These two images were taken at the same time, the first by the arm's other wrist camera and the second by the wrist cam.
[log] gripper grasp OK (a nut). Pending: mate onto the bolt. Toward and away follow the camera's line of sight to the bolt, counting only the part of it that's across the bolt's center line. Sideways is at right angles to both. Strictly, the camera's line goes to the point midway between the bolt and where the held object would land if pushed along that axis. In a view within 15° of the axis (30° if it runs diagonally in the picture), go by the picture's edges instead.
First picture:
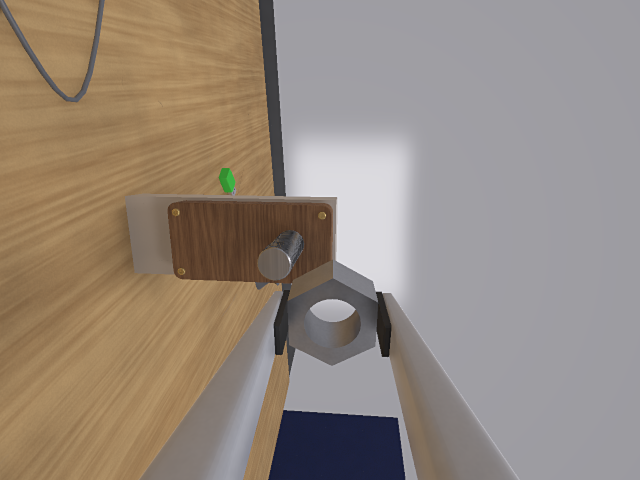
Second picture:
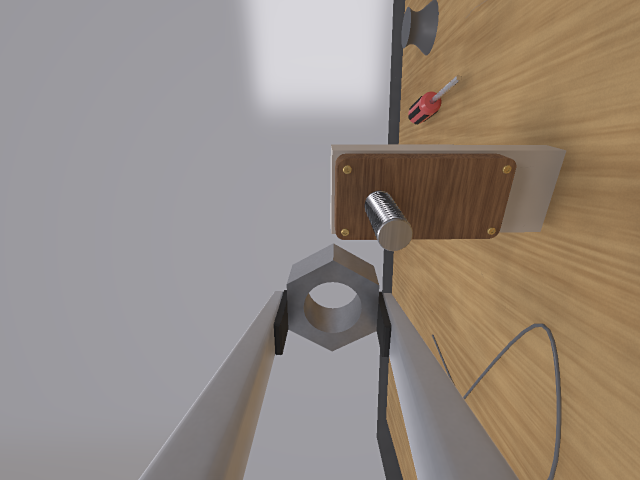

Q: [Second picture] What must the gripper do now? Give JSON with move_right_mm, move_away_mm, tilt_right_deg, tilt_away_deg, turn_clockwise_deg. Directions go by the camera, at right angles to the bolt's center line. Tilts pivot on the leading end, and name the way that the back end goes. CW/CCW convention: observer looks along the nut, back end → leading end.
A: {"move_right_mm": 27.2, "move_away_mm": 8.8, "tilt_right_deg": 1, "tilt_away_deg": 7, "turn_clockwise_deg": 0}
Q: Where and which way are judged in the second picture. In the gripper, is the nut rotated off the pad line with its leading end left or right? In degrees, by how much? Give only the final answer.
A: 0°
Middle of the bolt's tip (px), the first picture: (273, 264)
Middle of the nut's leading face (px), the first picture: (332, 300)
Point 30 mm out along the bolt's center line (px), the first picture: (253, 289)
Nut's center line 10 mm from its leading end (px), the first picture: (332, 317)
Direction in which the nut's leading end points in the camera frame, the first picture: [0.02, -0.33, 0.94]
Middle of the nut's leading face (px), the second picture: (332, 286)
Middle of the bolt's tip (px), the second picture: (395, 235)
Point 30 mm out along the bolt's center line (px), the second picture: (414, 272)
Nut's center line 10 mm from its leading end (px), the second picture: (332, 301)
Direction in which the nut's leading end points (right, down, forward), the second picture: [0.02, -0.33, 0.94]
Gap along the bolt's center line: 37.2 mm
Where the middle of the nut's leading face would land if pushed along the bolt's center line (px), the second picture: (328, 236)
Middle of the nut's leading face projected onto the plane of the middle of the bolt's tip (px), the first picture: (337, 266)
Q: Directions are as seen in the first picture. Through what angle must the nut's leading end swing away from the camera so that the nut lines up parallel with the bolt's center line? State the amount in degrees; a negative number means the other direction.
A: 5
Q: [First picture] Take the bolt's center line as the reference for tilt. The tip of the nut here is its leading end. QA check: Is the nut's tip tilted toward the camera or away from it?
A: The tip is tilted 5° toward the camera.
